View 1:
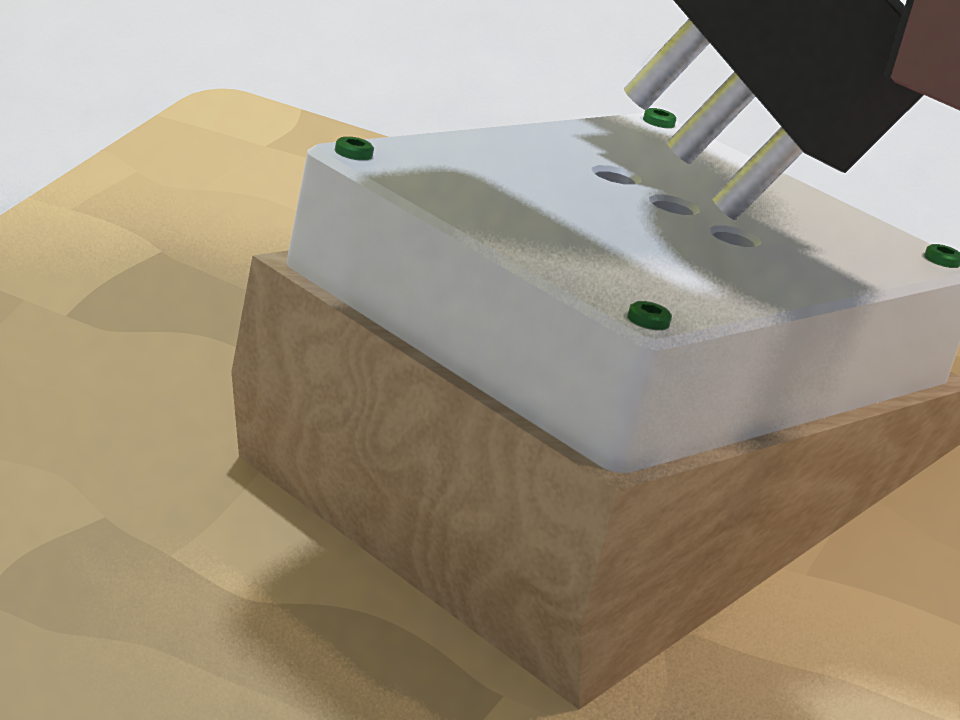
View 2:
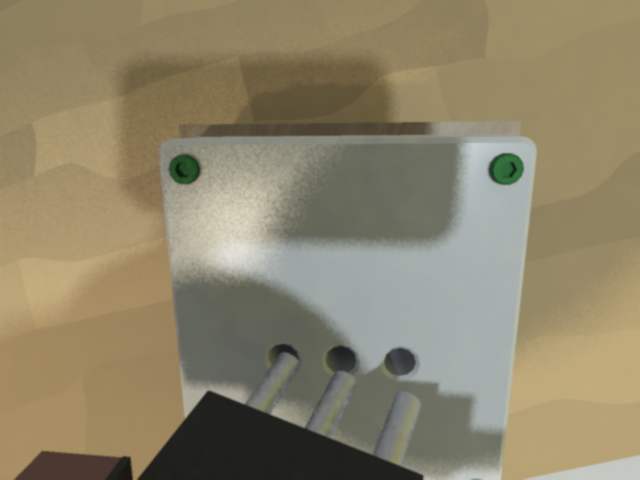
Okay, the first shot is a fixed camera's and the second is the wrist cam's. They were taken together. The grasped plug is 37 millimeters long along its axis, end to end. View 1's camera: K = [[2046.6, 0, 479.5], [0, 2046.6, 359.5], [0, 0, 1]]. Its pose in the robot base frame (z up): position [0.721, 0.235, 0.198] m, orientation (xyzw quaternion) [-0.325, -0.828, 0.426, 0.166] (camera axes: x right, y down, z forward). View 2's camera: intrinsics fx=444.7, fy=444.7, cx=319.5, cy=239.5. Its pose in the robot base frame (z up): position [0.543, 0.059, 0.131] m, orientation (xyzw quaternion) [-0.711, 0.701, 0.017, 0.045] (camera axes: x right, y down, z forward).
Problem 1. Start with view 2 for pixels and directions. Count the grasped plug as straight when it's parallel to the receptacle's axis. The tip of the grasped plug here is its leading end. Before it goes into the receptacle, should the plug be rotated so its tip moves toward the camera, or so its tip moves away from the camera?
It should be rotated so its tip moves away from the camera.
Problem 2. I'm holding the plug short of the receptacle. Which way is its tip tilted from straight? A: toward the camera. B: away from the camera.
A
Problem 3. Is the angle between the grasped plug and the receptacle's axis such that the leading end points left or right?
right
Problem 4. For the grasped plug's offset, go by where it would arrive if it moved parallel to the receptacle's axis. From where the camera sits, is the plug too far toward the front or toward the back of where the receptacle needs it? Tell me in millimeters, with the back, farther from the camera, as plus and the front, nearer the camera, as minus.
-1 mm
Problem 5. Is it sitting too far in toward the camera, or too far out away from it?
Too far in toward the camera
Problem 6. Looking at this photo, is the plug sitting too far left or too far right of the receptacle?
It's sitting too far right.
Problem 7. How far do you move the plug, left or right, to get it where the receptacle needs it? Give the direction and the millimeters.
1 mm left
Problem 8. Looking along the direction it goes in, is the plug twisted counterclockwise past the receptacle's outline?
No.
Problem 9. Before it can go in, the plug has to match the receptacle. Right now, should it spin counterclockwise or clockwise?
counterclockwise
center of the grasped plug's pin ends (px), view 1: x=678, y=152
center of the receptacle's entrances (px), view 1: x=674, y=204
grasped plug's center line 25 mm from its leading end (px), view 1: x=798, y=28
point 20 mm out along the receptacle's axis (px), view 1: x=708, y=77
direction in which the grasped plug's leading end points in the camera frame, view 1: [-0.65, 0.68, 0.34]
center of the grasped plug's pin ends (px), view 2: x=345, y=380
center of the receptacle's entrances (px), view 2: x=340, y=361
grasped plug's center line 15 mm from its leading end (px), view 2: x=309, y=450
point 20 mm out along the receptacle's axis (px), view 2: x=335, y=425
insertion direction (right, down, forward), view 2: [0.09, -0.25, 0.96]
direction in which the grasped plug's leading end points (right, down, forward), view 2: [0.43, -0.53, 0.73]
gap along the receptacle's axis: 8 mm
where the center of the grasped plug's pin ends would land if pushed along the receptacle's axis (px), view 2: x=346, y=358
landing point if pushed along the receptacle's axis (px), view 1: x=665, y=202
